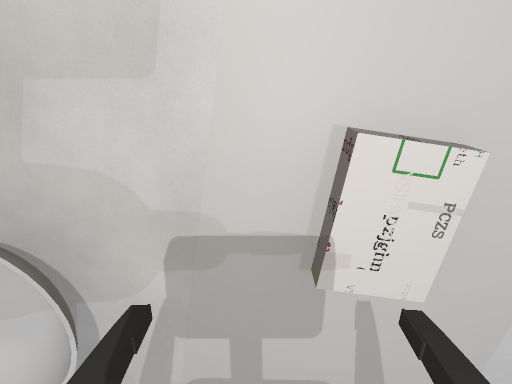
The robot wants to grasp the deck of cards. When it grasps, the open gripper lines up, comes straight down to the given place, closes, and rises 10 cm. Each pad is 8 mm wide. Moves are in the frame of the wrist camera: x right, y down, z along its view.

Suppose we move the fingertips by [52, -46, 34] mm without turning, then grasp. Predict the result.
It's held firmly, and lifts cleanly.
